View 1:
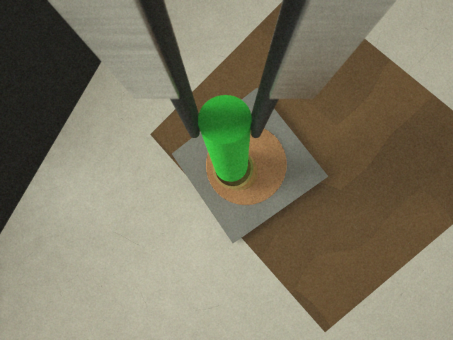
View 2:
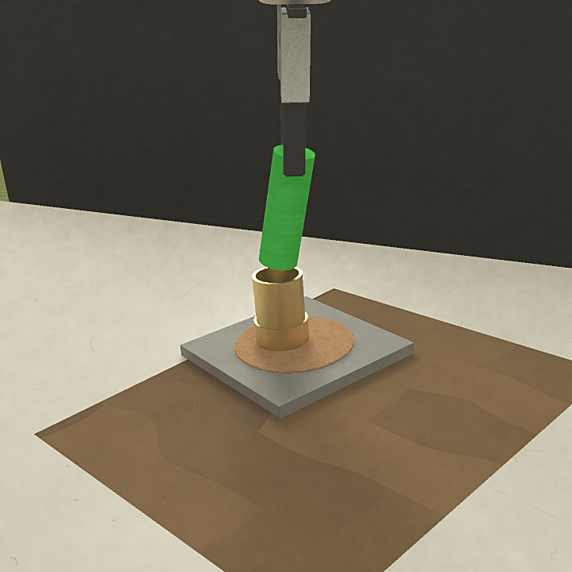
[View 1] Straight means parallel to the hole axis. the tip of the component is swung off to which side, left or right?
left
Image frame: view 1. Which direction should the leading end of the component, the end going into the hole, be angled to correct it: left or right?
right
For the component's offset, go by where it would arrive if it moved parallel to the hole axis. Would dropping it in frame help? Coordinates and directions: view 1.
Yes
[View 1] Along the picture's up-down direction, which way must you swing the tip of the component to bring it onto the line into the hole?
Upward
